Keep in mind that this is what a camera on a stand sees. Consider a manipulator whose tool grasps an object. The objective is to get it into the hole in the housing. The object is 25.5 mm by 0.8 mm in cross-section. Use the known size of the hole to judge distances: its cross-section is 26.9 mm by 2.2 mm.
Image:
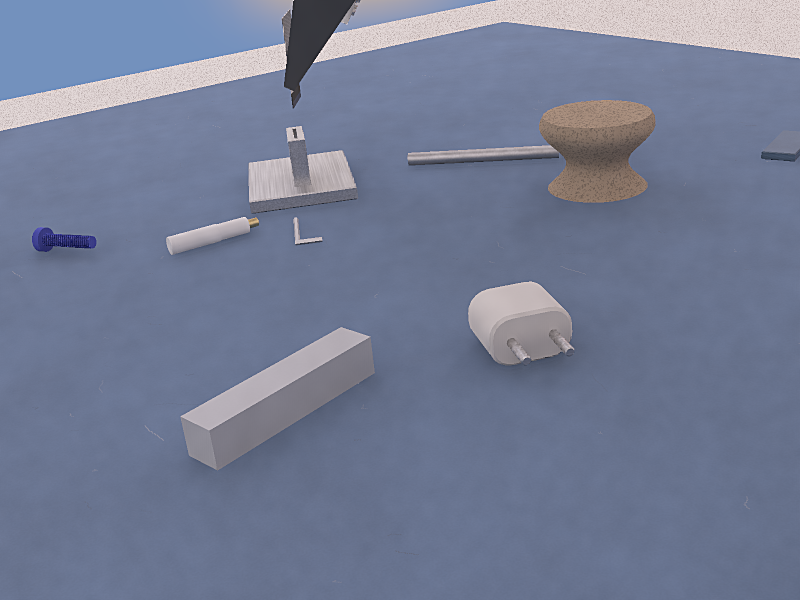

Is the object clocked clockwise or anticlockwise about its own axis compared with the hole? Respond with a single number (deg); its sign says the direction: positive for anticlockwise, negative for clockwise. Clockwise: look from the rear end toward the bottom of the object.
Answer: -15
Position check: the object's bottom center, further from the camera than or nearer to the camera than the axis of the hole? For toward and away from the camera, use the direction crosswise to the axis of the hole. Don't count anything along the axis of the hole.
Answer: further
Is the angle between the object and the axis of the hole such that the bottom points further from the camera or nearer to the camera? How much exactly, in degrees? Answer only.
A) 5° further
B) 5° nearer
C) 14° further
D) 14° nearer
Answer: A
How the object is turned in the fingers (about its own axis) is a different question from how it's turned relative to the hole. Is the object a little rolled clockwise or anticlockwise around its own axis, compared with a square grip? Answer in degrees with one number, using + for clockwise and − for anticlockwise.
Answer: +5
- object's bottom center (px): [296, 102]
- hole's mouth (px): [295, 133]
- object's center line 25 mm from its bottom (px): [292, 65]
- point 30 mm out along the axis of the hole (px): [288, 88]
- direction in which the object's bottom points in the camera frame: [0.07, 0.87, 0.49]
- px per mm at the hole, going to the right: 1.5
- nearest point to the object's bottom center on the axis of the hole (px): [291, 105]
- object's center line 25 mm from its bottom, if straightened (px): [291, 64]
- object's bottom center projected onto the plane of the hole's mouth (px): [300, 129]
